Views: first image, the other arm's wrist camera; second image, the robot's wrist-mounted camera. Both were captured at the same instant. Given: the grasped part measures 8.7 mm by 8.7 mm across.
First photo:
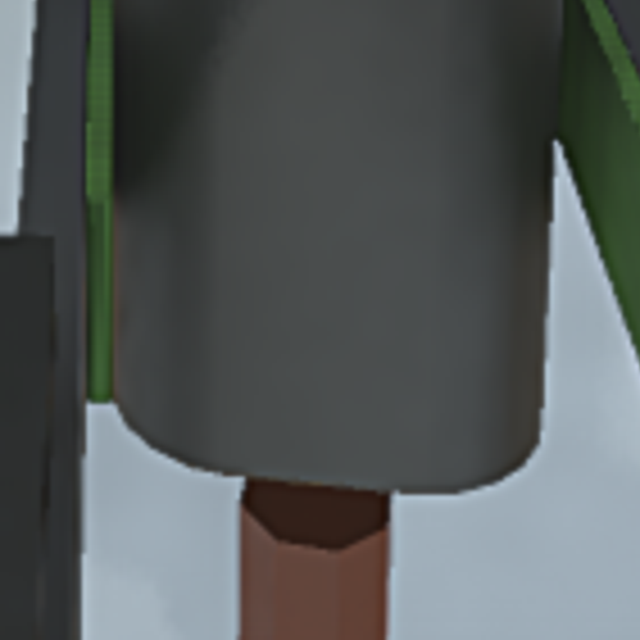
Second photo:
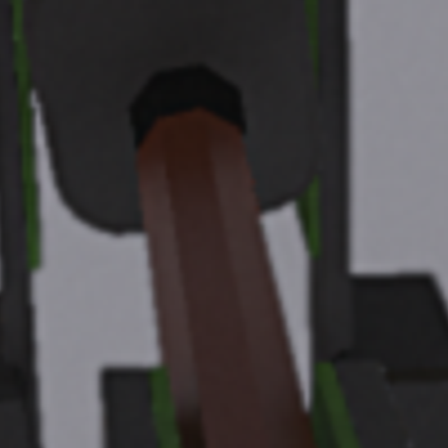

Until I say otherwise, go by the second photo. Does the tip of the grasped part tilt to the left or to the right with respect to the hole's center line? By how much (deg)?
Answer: 0°

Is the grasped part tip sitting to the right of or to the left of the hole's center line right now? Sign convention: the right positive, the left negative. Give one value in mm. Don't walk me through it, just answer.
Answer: -0.2

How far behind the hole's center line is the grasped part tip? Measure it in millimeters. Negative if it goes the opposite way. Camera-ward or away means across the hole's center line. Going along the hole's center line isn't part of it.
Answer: 0.2
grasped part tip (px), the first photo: (316, 492)
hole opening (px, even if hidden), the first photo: (316, 366)
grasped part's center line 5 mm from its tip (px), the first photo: (315, 566)
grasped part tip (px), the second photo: (192, 161)
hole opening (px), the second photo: (187, 119)
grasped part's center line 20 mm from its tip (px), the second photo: (212, 274)
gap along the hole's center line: 8.3 mm
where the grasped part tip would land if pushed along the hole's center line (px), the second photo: (185, 121)
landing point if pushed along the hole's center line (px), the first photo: (319, 368)
